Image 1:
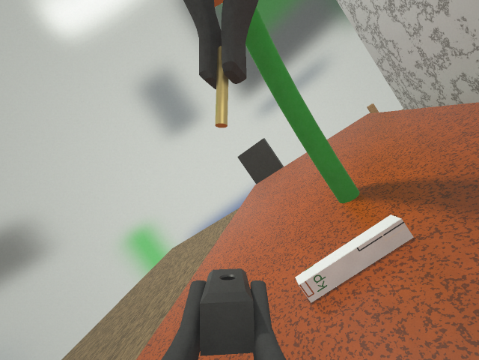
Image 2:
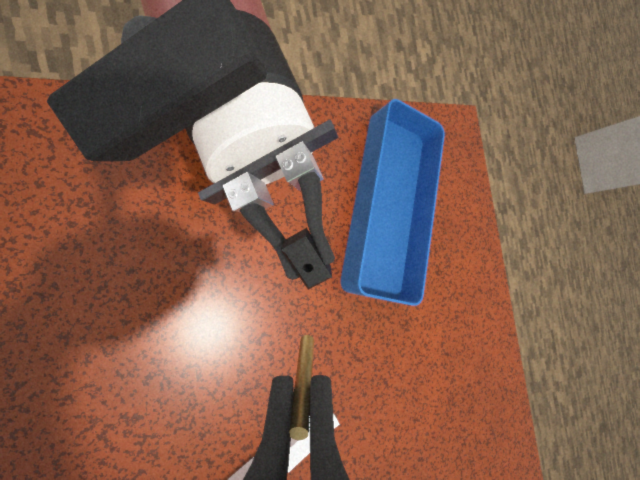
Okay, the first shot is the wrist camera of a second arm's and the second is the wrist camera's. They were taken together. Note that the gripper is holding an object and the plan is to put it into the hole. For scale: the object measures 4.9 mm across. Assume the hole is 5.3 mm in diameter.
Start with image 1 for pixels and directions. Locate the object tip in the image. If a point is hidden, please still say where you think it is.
(221, 125)
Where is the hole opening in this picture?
(228, 277)
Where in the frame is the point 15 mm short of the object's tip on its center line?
(222, 90)
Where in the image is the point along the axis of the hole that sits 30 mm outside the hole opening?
(226, 195)
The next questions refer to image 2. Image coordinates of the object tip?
(307, 340)
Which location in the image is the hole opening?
(308, 268)
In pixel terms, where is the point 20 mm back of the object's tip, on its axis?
(302, 389)
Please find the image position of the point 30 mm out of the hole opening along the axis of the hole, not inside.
(306, 299)
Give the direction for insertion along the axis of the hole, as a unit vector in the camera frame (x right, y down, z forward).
[-0.01, -0.36, 0.93]
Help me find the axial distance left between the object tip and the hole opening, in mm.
57.7
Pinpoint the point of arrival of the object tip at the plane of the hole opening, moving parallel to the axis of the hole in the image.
(310, 266)
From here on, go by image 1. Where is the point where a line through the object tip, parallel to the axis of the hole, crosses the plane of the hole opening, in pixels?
(223, 277)
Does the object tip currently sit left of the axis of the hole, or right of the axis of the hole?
Left
